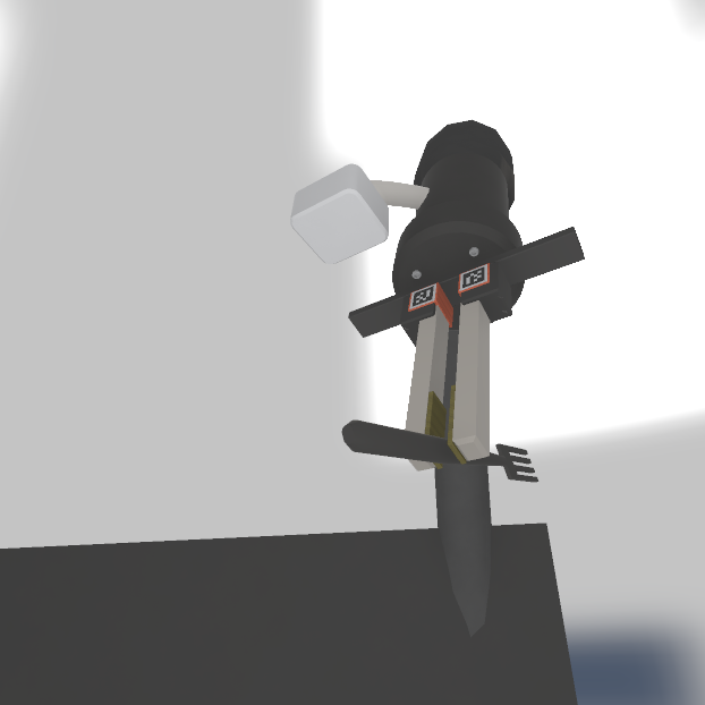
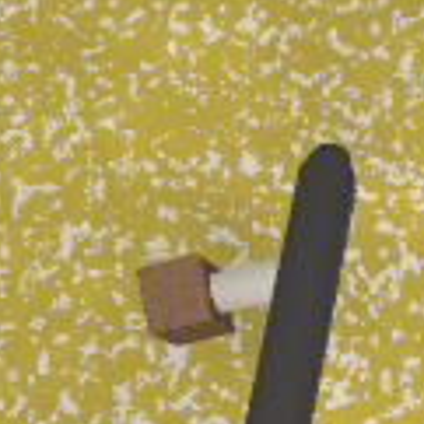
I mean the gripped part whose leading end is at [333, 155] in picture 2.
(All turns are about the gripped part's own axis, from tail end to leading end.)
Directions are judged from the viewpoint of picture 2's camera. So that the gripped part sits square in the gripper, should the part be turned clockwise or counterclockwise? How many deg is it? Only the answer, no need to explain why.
counterclockwise, 10 degrees
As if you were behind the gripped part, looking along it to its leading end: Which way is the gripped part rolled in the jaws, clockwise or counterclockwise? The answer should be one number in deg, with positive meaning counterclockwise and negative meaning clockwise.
-10
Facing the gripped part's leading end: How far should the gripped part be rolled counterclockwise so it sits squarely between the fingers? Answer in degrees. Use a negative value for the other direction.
-10
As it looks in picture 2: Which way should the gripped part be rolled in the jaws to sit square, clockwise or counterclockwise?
counterclockwise
